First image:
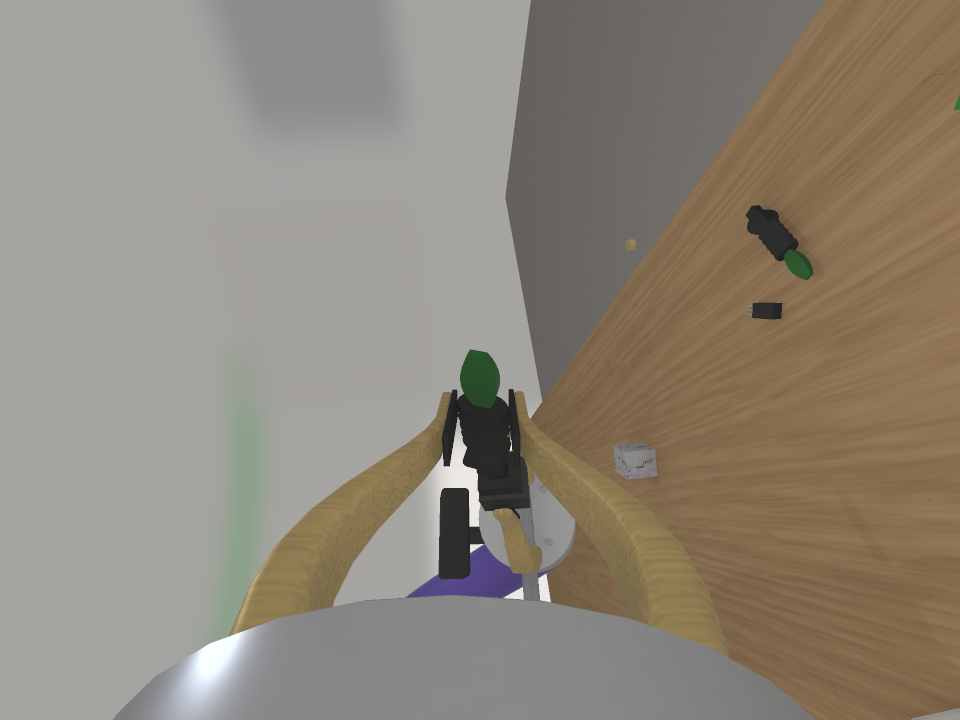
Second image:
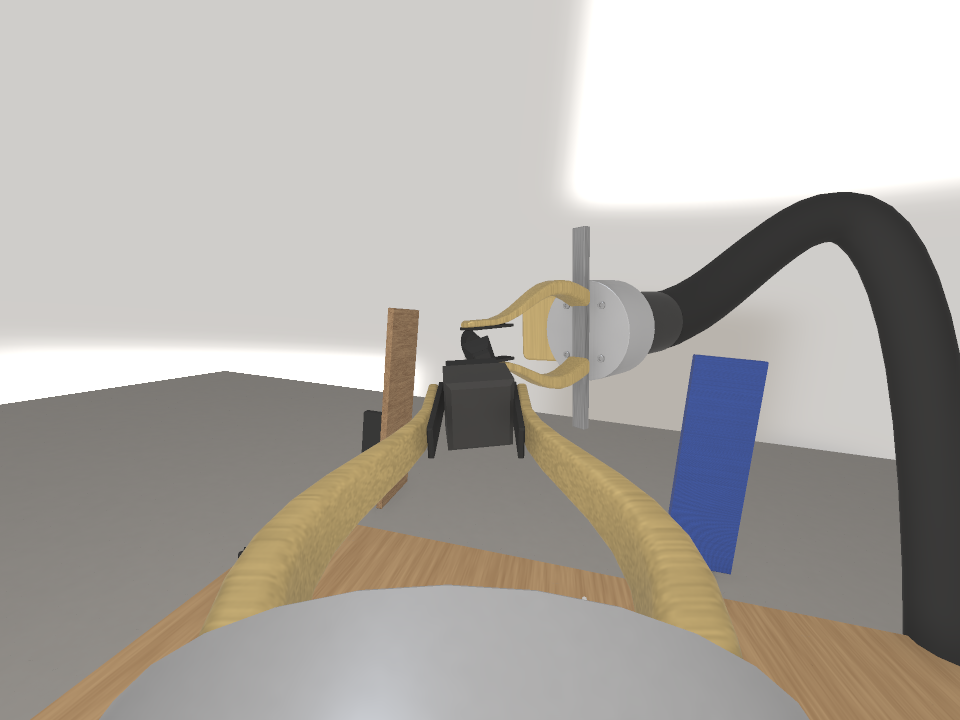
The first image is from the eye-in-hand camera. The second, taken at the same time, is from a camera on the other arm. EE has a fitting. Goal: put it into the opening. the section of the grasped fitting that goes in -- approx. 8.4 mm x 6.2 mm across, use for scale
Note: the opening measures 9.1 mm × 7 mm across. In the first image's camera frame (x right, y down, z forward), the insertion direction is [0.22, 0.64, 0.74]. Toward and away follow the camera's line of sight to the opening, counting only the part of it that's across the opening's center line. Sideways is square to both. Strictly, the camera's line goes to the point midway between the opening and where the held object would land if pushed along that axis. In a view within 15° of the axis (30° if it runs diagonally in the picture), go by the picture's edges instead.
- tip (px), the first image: (488, 469)
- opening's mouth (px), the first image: (498, 470)
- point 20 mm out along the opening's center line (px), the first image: (489, 450)
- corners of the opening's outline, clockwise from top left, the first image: (488, 464), (507, 462), (508, 476), (488, 478)
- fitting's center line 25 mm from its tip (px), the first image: (486, 439)
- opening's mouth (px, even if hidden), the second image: (471, 385)
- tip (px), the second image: (485, 363)
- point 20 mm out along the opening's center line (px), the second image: (464, 364)
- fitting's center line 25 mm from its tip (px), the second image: (477, 353)
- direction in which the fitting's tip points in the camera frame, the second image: [0.14, 0.19, -0.97]
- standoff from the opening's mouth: 18.4 mm
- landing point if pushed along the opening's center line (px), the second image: (493, 381)
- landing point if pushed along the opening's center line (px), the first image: (497, 487)
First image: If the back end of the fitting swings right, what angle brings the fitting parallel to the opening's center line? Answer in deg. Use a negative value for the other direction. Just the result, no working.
-8.7
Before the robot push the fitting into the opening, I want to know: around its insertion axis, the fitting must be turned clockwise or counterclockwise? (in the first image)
Counterclockwise
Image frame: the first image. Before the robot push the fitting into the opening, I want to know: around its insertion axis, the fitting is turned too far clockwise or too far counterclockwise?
Too far clockwise
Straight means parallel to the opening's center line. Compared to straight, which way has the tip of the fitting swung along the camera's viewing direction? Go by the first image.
Away from the camera
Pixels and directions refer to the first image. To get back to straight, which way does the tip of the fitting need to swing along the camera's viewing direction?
Toward the camera
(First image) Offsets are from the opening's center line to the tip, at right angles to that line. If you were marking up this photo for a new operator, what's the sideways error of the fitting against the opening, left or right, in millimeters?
Left, 3.6 mm
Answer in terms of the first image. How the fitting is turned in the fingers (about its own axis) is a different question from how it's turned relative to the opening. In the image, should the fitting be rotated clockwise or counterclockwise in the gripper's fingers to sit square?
counterclockwise
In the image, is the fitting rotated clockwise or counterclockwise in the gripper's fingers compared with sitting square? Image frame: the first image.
clockwise
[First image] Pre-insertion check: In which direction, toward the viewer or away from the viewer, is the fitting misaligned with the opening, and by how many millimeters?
Toward the viewer, 7.2 mm
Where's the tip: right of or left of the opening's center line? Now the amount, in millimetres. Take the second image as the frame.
right, 7.8 mm
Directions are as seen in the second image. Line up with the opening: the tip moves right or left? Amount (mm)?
left, 7.8 mm
